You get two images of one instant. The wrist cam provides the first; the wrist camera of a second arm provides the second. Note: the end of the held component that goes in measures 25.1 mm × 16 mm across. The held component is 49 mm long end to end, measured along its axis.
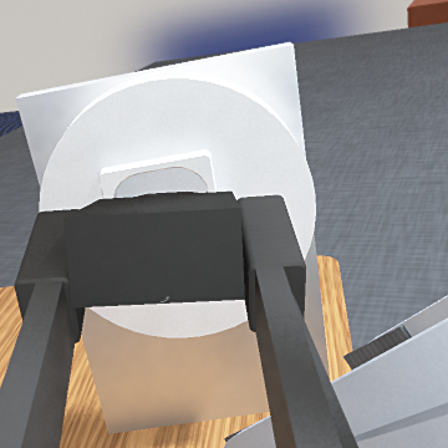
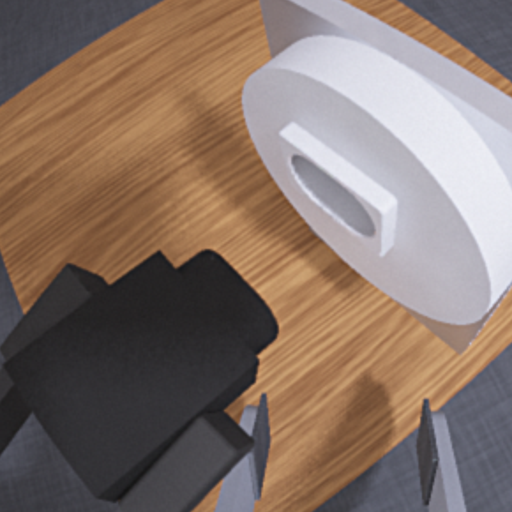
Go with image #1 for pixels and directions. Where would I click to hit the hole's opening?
[161, 202]
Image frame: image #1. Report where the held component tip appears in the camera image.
[169, 224]
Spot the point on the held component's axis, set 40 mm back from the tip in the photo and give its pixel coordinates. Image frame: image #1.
[157, 250]
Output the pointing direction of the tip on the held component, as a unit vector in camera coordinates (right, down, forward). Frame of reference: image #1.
[0.07, -0.16, 0.99]
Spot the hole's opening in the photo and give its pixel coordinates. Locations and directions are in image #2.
[330, 196]
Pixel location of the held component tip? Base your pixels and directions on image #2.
[240, 292]
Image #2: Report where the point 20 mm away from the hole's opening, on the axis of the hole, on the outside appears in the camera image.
[269, 253]
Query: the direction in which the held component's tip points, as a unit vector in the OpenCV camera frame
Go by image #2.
[0.66, -0.53, 0.54]
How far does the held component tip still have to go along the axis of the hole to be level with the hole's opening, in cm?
3.1 cm
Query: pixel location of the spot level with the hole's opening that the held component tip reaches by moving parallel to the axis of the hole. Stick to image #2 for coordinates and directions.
[341, 196]
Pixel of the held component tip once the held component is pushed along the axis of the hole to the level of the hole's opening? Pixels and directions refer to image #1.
[171, 184]
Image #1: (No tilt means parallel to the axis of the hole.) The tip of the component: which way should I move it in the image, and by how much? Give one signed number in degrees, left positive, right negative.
3.1°
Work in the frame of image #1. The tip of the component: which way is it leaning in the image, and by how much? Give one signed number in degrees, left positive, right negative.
-3.1°
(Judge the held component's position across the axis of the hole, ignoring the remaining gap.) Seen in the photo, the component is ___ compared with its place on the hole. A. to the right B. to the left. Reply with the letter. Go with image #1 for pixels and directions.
A
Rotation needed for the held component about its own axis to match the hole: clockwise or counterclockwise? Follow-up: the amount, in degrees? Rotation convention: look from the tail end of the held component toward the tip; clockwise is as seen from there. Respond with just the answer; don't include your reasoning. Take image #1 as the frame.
Counterclockwise, 6.5°
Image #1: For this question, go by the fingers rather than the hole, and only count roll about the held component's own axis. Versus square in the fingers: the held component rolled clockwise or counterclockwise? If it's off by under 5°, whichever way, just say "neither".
neither
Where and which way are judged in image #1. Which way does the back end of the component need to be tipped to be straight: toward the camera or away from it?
The back end needs to be tipped away from the camera.
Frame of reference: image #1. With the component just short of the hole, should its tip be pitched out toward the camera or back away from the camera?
Out toward the camera
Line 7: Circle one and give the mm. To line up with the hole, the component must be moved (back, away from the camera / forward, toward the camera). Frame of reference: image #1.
Back, away from the camera, 6 mm
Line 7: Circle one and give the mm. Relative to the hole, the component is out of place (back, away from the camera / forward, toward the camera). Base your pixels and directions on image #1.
Forward, toward the camera, 6 mm
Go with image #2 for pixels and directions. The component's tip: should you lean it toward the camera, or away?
toward
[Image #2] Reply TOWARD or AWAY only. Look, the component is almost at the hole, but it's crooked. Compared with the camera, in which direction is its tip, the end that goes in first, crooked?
AWAY
